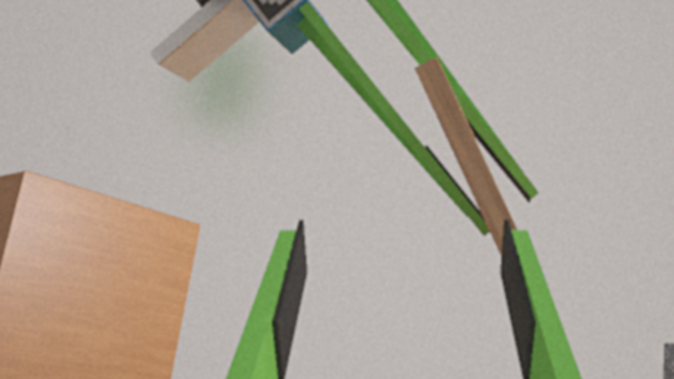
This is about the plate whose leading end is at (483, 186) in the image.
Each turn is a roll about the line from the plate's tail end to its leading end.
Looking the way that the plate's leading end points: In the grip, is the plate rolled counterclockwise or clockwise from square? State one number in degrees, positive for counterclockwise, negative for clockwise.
14

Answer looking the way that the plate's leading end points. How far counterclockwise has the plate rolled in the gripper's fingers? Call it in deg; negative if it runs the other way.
14

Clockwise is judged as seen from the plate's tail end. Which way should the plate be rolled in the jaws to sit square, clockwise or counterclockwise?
Clockwise
